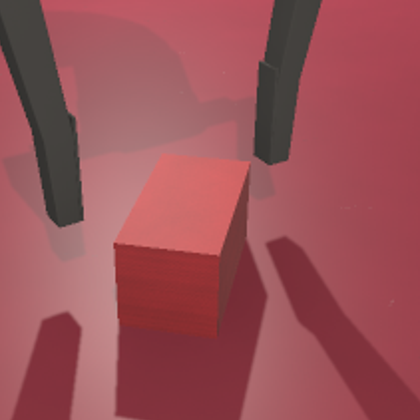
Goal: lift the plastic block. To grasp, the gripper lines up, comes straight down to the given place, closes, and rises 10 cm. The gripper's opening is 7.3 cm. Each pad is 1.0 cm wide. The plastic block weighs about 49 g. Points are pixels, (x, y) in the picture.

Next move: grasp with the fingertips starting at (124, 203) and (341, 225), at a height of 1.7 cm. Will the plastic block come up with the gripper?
Yes
